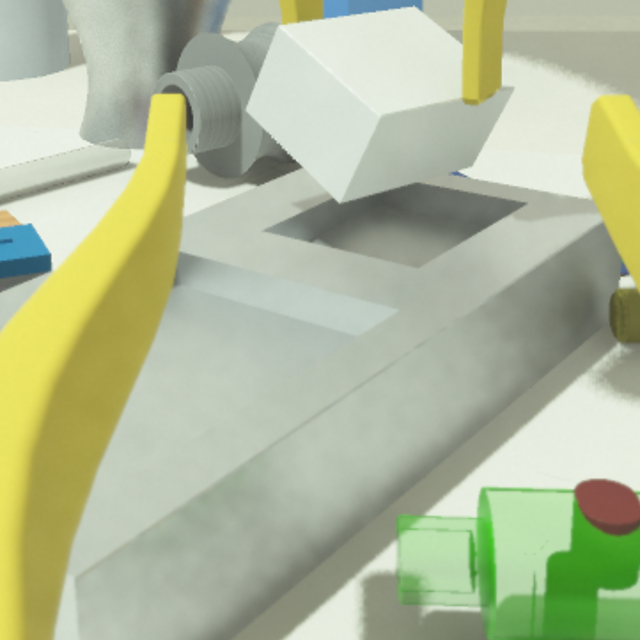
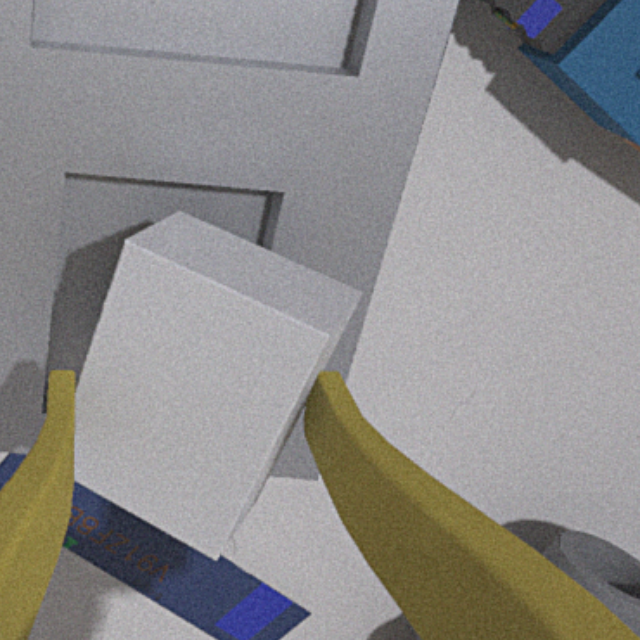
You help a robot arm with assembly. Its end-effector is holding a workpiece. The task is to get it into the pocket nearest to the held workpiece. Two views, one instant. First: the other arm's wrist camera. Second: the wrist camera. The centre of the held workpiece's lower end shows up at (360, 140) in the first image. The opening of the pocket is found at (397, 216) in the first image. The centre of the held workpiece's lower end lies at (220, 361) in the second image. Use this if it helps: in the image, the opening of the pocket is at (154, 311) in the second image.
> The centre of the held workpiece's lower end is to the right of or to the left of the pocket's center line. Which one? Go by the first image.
Left
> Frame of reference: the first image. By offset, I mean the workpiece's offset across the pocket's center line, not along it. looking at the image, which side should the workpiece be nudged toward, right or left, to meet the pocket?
right
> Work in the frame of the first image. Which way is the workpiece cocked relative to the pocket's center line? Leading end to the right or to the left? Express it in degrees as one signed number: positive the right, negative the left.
-21
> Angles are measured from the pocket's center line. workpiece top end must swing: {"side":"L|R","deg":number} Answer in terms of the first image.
{"side":"L","deg":21}
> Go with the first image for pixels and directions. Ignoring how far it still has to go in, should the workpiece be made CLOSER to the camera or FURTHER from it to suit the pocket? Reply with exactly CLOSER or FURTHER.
CLOSER
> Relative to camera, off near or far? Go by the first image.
Far
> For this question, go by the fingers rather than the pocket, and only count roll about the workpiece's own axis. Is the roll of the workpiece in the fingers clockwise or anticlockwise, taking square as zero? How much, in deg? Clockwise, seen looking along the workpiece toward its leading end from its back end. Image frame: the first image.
Clockwise, 18°
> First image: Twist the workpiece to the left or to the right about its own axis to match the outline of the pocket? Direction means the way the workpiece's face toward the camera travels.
Right
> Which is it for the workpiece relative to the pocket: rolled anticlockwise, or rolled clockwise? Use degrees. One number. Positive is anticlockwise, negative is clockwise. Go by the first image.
-11
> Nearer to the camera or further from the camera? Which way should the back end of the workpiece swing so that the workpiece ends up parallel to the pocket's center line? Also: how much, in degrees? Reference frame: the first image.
Further, 18°
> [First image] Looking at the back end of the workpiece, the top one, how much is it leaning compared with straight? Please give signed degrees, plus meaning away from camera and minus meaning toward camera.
-18°
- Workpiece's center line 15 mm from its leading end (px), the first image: (382, 91)
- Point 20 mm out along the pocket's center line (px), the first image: (399, 138)
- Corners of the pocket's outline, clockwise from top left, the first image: (261, 230), (381, 175), (528, 203), (418, 268)
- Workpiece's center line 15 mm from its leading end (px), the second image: (193, 388)
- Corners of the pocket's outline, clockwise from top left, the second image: (65, 172), (284, 192), (230, 430), (41, 413)
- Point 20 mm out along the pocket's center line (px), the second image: (160, 354)
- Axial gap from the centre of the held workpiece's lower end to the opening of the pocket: 17.4 mm
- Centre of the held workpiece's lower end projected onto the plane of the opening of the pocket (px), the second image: (210, 324)
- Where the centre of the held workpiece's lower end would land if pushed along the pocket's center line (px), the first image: (359, 206)
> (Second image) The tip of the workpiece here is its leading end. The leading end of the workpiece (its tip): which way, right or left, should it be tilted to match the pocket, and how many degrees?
Left, 24°
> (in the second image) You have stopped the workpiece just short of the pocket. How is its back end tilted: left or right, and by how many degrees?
Left, 24°
